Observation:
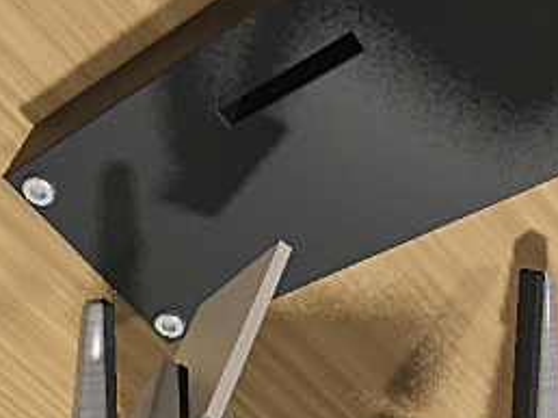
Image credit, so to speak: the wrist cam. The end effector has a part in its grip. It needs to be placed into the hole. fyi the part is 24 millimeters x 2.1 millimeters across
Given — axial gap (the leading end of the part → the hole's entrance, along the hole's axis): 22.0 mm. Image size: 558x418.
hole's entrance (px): x=287, y=82
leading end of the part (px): x=243, y=278
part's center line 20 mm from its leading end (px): x=198, y=377
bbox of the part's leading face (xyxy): [200, 239, 292, 311]
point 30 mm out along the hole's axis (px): x=256, y=196
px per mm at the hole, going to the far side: 5.7
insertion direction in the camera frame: [0.22, -0.67, 0.71]
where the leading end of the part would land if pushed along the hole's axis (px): x=265, y=194
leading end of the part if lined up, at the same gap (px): x=265, y=162
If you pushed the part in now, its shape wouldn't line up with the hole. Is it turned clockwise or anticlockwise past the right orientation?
It's turned anticlockwise past it.
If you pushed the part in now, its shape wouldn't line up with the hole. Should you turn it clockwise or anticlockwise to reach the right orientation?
Turn it clockwise.
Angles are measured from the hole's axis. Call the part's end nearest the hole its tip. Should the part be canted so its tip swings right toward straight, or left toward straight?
Left
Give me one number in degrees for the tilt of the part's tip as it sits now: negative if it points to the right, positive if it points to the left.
-7.3°
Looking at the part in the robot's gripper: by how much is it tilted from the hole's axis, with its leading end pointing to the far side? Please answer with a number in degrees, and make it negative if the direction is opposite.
-8.1
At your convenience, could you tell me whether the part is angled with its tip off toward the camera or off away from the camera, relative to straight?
Toward
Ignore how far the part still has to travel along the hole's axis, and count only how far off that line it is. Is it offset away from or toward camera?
Away
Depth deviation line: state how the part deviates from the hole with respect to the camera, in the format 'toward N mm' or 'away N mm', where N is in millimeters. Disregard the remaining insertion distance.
away 22.1 mm
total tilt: 10.9 deg
